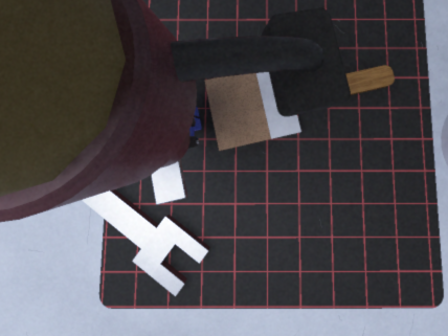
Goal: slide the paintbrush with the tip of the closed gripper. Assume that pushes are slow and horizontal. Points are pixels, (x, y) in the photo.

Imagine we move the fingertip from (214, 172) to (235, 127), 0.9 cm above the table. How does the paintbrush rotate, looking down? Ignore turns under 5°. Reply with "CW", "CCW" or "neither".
CW
